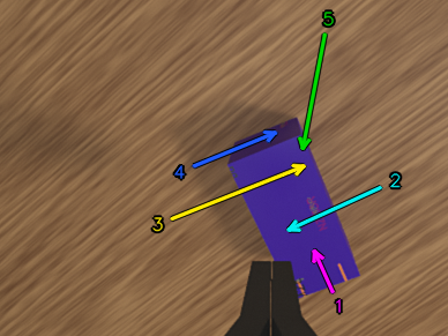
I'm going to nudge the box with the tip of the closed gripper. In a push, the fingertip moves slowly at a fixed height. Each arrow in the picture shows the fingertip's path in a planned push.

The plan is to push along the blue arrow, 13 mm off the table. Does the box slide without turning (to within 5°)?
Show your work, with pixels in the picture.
The push goes from (194, 165) to (275, 132).
In the picture, it goes mostly right.
The center of mass is at (295, 206). Projected to the push's height, it's at (294, 201).
The push's line passes above the center of mass.
Pushing right, above the center of mass, turns it clockwise.
Answer: No
